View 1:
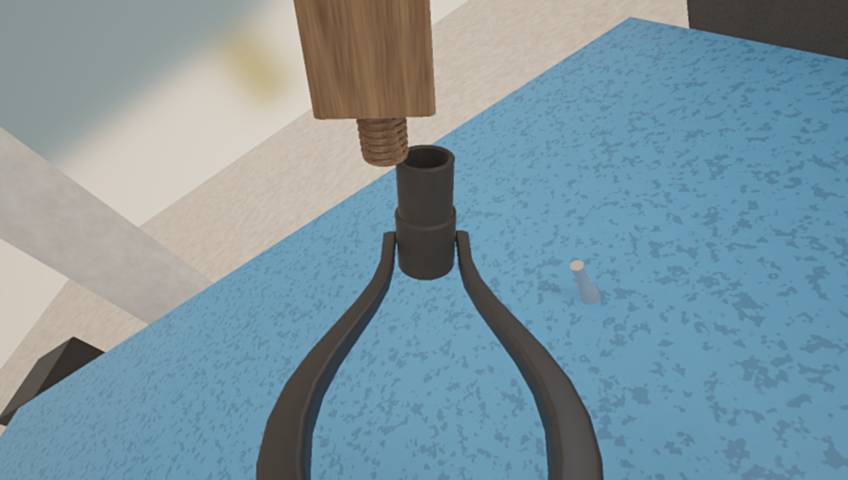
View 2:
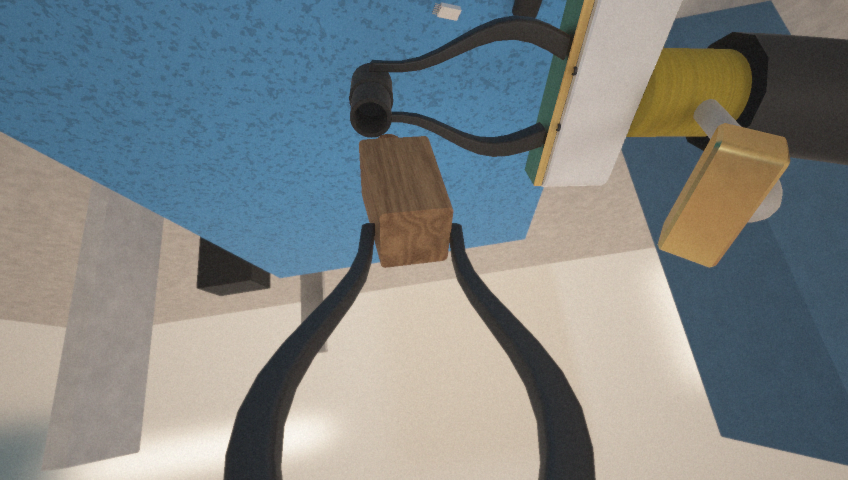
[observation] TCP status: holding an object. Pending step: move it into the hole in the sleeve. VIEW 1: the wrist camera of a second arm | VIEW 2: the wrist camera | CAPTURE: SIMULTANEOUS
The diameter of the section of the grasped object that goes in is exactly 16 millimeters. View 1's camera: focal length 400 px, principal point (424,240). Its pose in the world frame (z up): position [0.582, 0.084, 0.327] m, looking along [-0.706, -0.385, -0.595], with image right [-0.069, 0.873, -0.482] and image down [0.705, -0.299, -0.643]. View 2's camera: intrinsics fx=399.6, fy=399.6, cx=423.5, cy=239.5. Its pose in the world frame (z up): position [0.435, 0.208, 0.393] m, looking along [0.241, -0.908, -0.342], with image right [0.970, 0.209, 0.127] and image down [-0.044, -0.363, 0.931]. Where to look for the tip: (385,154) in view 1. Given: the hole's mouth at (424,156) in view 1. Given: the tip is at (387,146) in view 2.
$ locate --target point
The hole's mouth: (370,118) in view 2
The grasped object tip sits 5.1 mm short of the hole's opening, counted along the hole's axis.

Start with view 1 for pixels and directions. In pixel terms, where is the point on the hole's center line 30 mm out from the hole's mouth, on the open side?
(423,68)
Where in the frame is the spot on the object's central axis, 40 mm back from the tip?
(371,23)
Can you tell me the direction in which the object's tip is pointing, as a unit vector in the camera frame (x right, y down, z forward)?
[0.02, 0.70, 0.71]
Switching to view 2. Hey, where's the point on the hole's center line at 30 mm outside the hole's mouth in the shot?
(370,147)
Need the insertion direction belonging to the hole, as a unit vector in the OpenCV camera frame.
[-0.09, -0.66, 0.75]
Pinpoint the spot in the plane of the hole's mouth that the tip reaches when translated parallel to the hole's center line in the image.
(387,142)
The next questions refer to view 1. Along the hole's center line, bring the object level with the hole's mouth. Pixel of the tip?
(386,168)
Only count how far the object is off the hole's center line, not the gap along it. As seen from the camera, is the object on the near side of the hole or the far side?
near
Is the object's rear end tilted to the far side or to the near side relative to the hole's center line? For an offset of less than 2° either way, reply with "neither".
near side
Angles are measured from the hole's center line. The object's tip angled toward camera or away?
away
